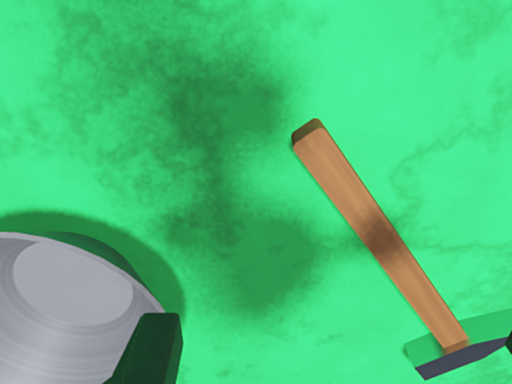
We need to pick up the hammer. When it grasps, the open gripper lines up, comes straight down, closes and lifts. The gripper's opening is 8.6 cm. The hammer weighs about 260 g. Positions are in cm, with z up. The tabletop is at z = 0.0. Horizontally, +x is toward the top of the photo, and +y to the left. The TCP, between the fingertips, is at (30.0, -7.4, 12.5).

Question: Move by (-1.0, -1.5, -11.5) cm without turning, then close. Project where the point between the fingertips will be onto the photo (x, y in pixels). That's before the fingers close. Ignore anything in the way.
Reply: (326, 167)

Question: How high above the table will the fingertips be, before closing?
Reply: 1.0 cm

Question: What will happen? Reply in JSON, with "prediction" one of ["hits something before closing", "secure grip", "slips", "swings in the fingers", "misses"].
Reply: {"prediction": "swings in the fingers"}
